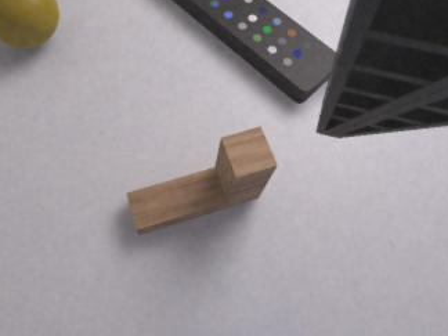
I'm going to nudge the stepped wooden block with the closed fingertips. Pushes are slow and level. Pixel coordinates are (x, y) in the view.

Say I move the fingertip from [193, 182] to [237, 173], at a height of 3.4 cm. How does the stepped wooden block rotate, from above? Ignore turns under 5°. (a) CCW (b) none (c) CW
b

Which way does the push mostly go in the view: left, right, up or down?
right
